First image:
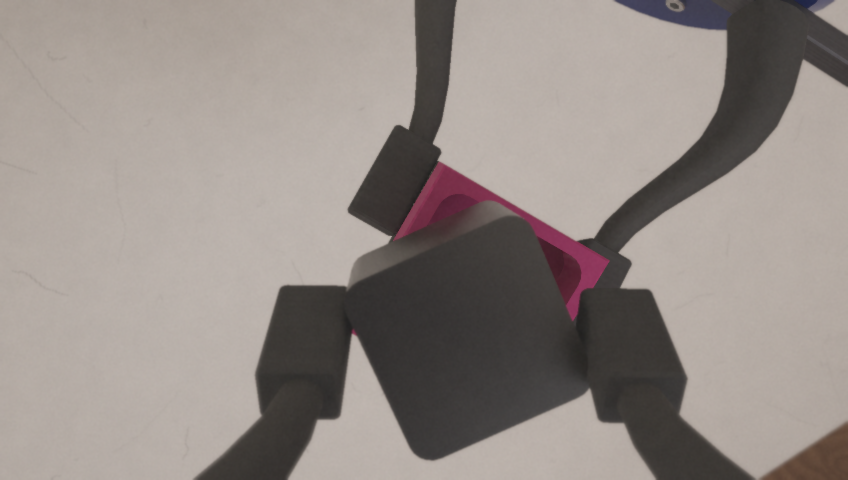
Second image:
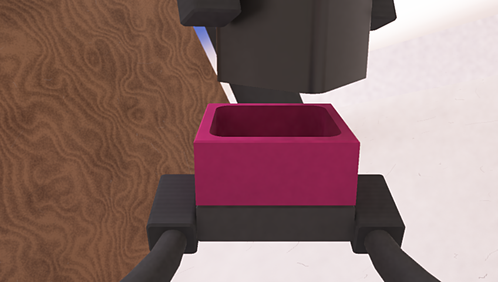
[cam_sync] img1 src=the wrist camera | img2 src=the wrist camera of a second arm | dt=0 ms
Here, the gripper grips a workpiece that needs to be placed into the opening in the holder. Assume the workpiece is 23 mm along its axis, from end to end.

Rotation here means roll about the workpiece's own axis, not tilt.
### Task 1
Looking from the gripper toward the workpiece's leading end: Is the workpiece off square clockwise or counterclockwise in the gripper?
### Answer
Counterclockwise
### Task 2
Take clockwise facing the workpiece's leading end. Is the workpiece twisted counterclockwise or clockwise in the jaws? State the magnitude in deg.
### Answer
24 degrees clockwise
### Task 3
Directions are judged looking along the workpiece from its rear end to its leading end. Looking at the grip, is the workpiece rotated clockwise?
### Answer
No
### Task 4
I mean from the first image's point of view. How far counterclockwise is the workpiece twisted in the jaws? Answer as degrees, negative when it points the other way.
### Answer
24
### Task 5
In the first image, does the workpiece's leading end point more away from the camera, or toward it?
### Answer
Away
